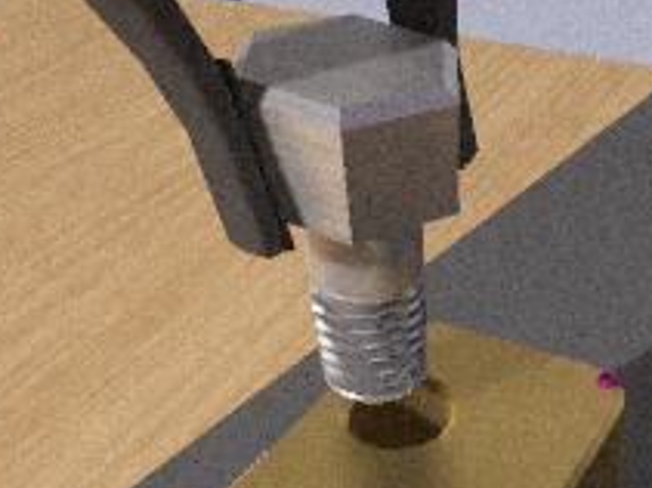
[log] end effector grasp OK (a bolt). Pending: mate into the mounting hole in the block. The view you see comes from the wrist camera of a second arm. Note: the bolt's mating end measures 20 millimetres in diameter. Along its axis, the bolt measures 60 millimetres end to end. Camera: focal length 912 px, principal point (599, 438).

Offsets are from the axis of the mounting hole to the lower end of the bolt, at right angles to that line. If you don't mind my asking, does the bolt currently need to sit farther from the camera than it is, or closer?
closer
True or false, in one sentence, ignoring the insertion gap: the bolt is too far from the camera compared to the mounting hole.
True, it is too far from the camera.
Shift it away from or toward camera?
Toward
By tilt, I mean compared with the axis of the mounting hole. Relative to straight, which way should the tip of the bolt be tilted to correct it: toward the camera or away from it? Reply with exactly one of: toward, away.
toward
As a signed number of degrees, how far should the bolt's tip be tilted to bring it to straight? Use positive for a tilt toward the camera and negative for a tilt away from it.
+4.0°
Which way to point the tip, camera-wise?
Toward the camera.
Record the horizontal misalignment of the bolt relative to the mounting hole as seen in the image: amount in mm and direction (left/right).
3 mm left
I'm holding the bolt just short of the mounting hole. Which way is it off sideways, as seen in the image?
Left.
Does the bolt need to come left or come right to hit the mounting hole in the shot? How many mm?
Right, 3 mm
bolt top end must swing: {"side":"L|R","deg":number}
{"side":"L","deg":3.3}
